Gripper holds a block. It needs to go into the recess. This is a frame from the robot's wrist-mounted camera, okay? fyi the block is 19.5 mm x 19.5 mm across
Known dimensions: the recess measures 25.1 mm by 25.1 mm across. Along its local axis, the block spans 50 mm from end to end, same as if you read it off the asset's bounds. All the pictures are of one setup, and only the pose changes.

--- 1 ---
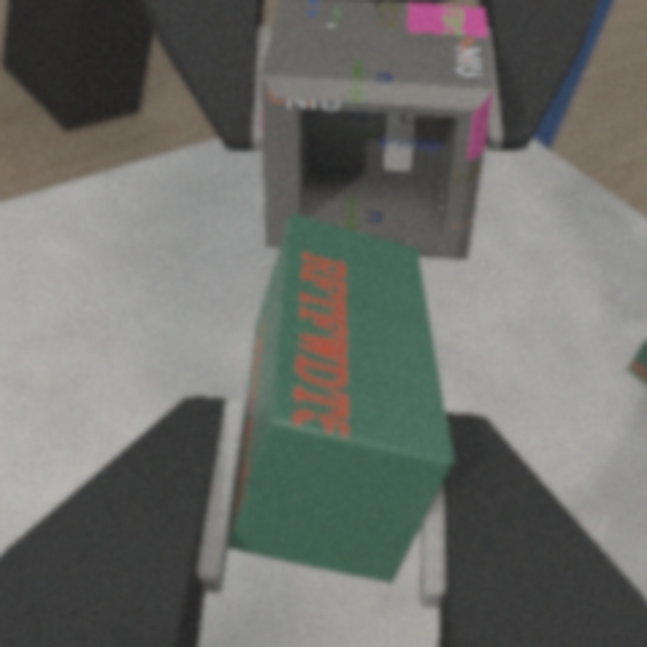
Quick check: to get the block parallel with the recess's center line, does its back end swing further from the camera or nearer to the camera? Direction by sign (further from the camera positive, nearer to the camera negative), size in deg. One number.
16.5
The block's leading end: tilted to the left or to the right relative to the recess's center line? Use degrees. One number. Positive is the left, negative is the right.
3.1
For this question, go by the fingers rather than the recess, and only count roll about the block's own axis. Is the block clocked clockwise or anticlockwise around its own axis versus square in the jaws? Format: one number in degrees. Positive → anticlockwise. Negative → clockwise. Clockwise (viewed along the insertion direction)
-15.0
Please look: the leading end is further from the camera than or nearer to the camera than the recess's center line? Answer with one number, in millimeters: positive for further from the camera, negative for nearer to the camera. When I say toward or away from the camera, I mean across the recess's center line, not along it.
4

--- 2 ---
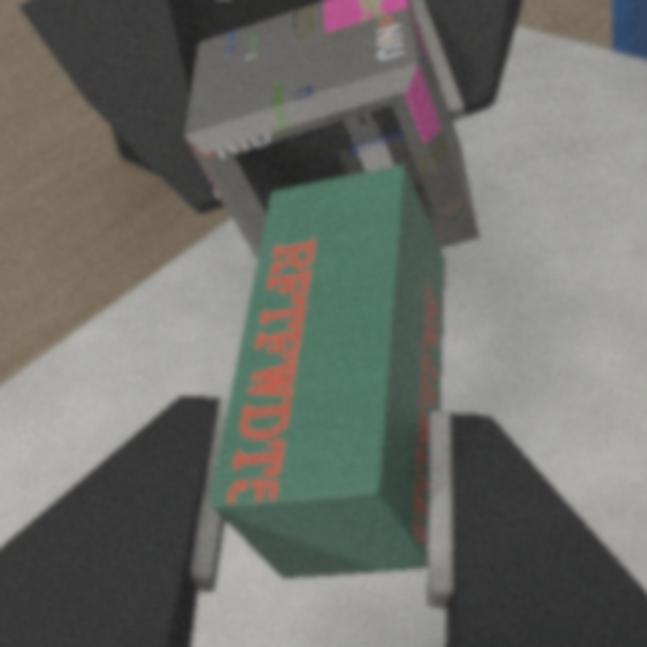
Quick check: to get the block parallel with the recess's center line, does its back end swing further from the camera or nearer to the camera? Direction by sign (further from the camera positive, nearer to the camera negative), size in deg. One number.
-2.3
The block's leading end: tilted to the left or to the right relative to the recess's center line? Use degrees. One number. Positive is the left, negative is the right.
-7.6
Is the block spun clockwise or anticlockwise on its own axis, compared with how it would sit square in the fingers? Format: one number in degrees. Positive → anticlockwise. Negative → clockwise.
22.2
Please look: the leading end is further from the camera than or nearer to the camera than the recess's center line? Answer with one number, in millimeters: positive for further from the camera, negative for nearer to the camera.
-3

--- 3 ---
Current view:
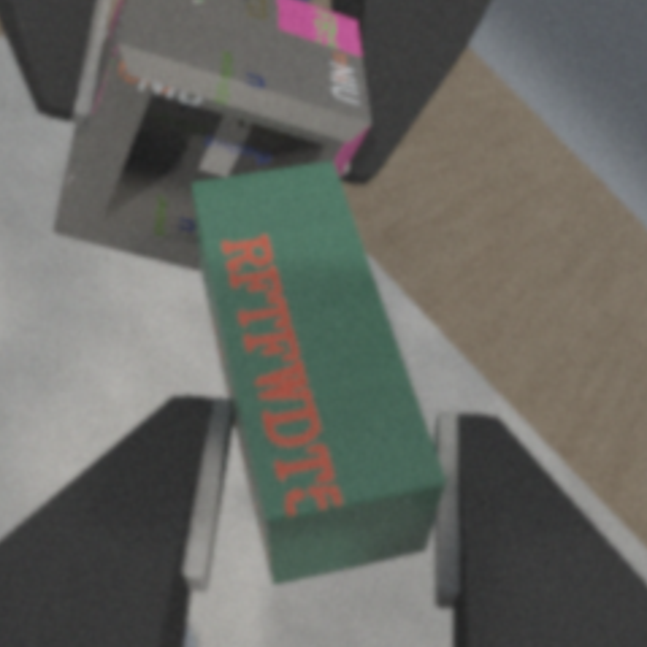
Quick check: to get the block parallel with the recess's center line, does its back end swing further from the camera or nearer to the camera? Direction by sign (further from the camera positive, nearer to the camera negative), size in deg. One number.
-3.2
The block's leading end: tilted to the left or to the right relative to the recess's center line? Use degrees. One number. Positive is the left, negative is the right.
10.7
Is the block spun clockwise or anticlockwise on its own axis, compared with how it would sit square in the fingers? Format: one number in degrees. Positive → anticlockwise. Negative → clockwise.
-1.1
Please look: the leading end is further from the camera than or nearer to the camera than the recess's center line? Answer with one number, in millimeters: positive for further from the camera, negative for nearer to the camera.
3

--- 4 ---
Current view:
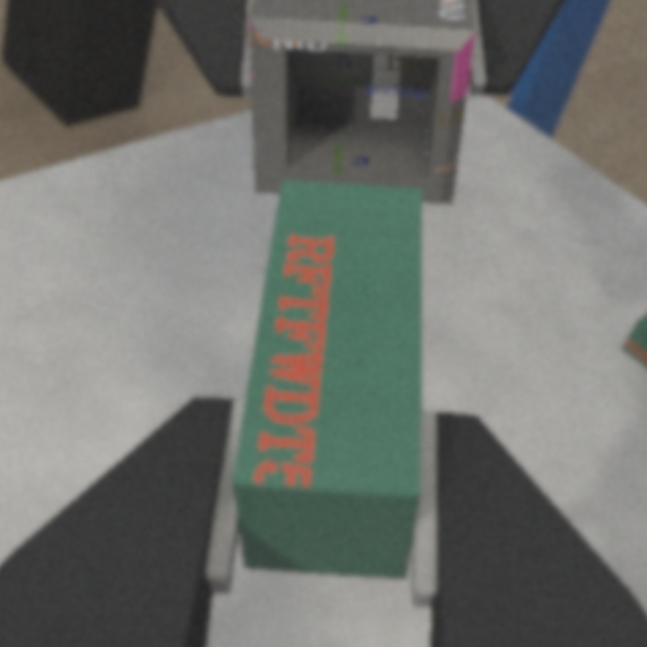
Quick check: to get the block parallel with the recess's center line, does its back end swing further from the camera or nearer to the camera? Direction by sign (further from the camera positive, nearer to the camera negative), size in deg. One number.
0.0
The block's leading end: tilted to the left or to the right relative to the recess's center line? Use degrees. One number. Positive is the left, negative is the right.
0.0
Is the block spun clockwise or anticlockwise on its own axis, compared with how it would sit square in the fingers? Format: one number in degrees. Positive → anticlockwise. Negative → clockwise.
0.0
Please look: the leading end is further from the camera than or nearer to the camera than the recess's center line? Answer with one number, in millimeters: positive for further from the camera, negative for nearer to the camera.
0

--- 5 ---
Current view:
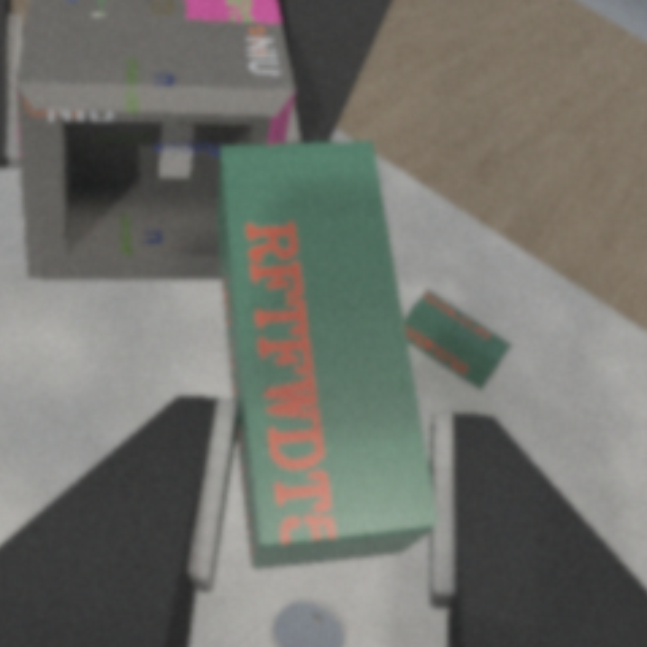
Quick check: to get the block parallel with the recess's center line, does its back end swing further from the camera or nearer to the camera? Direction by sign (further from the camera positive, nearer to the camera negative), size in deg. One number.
-17.6
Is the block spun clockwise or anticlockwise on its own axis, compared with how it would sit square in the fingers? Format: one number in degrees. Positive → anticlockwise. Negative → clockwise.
-8.1
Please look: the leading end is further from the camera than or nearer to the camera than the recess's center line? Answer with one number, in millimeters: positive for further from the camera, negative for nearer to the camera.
-2

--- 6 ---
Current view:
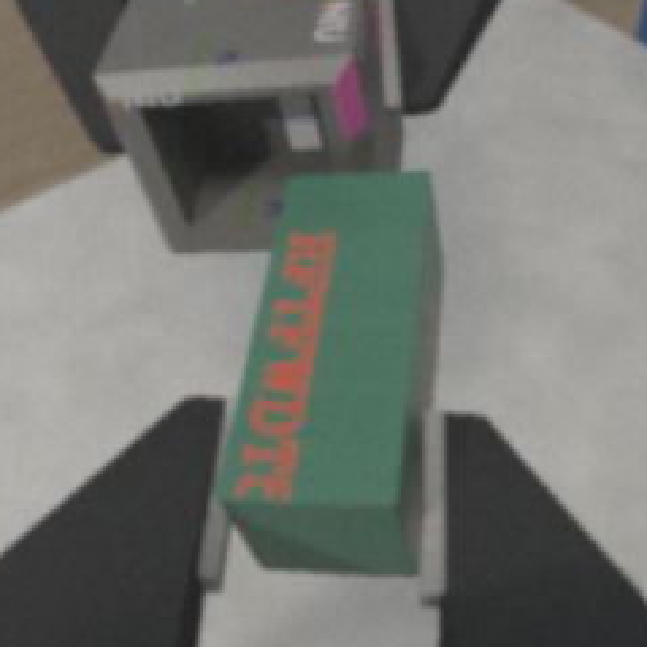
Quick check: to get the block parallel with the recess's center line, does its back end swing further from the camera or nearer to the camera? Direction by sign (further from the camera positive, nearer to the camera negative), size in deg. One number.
0.6
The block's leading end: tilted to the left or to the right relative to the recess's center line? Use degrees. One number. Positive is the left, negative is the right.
-1.1
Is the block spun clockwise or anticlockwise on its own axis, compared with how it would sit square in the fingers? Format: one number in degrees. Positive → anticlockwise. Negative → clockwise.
11.4
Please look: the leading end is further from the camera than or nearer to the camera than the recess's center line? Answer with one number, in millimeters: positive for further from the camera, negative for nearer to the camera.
4

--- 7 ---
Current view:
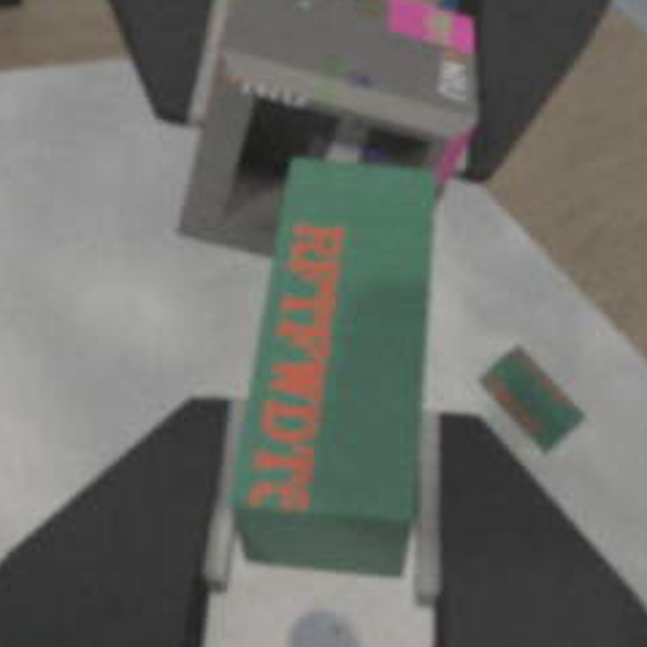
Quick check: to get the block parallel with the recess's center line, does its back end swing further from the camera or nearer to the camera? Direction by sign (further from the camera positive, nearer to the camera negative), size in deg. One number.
-7.3
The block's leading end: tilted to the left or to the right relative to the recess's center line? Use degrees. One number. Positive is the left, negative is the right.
-1.4
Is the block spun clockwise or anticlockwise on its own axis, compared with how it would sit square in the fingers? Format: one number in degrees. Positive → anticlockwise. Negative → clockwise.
0.2

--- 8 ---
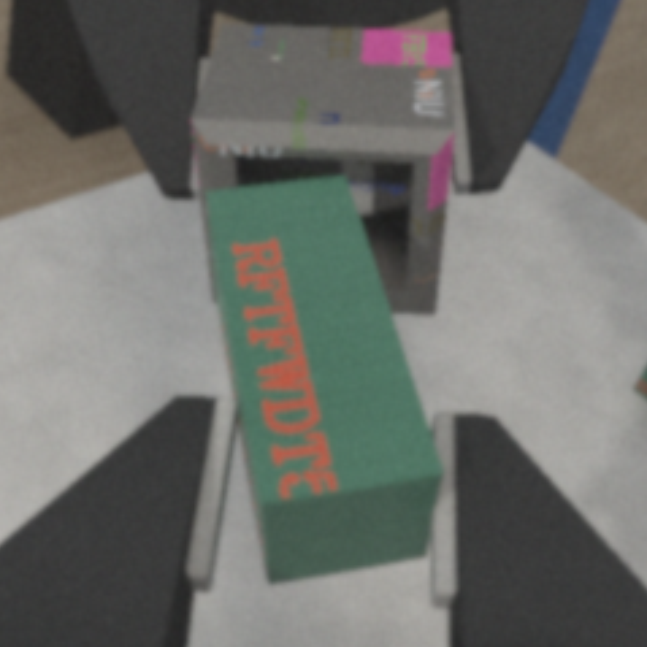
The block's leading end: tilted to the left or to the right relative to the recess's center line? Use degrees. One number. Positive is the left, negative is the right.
15.5
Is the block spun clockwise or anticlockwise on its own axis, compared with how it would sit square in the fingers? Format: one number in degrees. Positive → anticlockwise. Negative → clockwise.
-0.1
